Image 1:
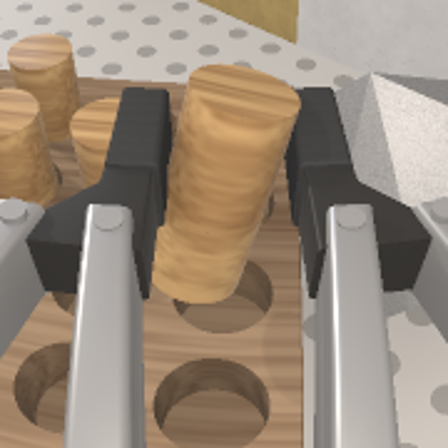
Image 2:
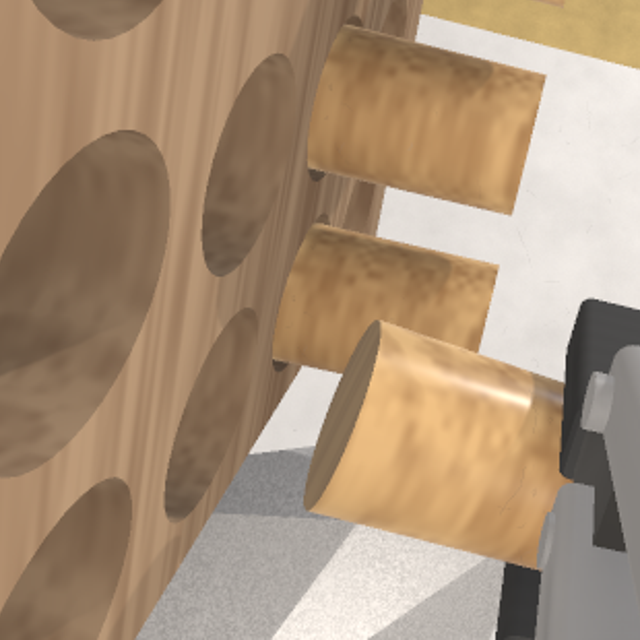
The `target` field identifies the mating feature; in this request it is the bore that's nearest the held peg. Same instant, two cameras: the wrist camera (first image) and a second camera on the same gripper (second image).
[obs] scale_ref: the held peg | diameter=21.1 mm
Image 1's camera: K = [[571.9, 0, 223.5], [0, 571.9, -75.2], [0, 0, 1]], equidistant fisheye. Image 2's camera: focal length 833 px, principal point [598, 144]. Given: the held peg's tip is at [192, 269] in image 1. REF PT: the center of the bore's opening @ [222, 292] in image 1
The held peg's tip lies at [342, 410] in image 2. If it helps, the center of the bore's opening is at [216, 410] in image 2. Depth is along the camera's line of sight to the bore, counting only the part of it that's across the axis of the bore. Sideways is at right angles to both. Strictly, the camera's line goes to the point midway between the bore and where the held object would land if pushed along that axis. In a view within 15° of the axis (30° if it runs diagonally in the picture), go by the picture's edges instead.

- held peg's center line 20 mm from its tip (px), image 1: [212, 204]
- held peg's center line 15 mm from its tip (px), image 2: [464, 447]
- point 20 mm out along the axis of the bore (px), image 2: [385, 446]
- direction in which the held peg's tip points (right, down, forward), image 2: [-0.86, -0.39, -0.32]
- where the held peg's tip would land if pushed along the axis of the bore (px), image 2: [209, 382]
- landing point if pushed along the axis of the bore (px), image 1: [195, 302]
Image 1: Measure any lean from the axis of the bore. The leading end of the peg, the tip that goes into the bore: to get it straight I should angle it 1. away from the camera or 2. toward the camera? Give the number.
1
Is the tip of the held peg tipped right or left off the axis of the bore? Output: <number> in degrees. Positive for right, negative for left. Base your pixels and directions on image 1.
-15
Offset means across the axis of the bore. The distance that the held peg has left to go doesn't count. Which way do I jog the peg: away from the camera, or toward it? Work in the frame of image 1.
away
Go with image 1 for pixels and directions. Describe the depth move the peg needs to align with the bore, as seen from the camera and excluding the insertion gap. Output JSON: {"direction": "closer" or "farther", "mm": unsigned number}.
{"direction": "farther", "mm": 2.7}
